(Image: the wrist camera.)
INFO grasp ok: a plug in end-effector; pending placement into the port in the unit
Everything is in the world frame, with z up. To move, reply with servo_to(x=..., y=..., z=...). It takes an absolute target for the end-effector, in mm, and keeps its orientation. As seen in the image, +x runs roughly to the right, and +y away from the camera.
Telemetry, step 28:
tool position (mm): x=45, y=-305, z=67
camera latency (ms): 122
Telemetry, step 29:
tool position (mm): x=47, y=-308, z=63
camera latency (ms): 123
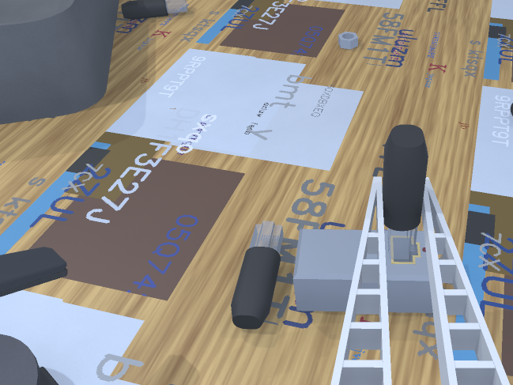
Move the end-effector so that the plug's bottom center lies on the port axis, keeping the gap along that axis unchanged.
servo_to(x=50, y=-293, z=63)
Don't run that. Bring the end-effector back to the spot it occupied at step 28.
servo_to(x=45, y=-305, z=67)
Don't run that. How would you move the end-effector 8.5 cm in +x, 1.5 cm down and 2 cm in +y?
servo_to(x=132, y=-288, z=48)
